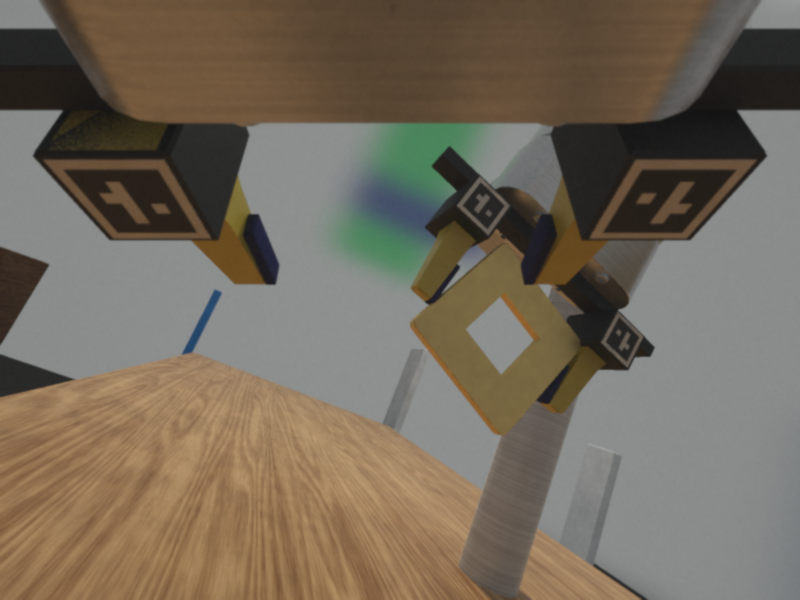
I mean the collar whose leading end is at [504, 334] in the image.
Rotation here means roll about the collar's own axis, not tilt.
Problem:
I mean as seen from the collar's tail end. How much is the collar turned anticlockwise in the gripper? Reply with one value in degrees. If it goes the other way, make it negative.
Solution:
+13
